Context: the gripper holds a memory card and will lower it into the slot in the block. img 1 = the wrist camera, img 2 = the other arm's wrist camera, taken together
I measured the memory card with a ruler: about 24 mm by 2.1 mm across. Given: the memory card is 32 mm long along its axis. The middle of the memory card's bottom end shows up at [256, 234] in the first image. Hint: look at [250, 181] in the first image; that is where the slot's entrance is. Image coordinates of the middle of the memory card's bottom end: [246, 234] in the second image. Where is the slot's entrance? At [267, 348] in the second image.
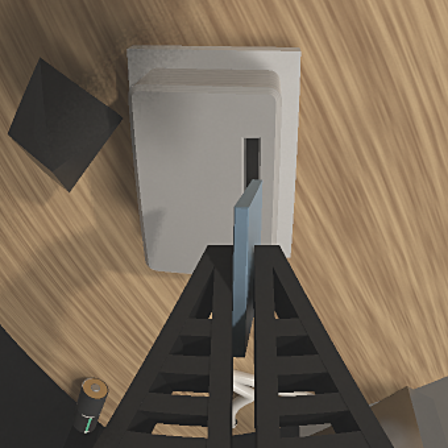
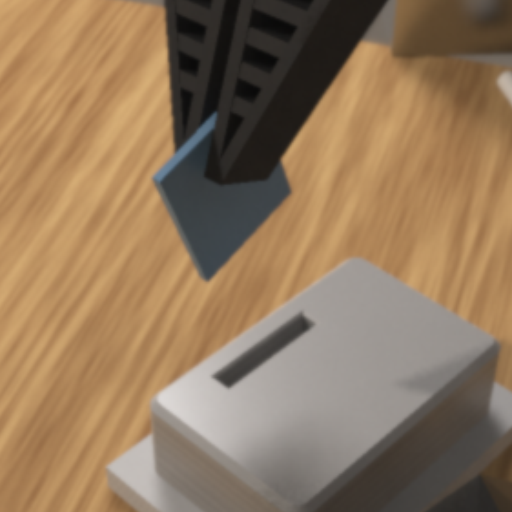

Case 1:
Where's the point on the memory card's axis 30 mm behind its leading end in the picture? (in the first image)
[240, 282]
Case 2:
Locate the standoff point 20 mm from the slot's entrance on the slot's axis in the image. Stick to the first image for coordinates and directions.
[246, 221]
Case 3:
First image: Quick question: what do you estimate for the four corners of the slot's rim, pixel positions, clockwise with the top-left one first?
[243, 138], [258, 139], [257, 220], [243, 220]
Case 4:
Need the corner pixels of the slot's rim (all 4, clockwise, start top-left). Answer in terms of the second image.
[214, 376], [303, 312], [317, 322], [228, 386]
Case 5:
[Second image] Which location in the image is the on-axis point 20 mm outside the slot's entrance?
[268, 273]
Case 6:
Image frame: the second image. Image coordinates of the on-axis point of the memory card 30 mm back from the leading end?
[207, 137]
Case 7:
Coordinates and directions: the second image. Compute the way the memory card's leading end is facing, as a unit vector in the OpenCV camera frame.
[0.19, 0.53, 0.83]
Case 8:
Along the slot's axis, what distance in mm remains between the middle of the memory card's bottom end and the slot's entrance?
30 mm
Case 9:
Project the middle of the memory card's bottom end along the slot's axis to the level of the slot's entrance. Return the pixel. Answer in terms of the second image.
[246, 350]
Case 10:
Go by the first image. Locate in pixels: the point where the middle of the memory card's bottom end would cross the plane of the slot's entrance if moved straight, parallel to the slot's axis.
[260, 171]
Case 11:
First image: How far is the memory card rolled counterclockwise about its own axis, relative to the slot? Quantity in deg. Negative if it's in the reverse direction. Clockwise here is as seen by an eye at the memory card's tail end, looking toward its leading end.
+0.5
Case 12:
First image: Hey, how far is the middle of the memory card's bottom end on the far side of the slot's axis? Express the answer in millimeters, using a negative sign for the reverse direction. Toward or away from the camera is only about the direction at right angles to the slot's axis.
-4
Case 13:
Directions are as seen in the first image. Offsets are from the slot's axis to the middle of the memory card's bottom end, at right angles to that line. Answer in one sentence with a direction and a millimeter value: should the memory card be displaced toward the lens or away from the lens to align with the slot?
It should be displaced 4 mm away from the lens.
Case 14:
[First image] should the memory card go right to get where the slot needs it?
no
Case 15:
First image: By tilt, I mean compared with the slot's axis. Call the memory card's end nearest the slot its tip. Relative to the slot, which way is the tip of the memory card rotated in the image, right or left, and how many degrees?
Right, 3.7 degrees
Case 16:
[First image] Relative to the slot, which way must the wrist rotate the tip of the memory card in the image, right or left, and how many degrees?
Left, 3.7 degrees
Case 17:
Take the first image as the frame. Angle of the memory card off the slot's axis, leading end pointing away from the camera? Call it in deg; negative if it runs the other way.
+21.0
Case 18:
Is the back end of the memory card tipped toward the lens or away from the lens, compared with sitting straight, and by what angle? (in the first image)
Toward the lens, 21.0°
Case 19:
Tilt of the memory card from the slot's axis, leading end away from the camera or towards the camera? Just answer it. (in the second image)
away
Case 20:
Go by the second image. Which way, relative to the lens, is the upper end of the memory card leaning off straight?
Toward the lens
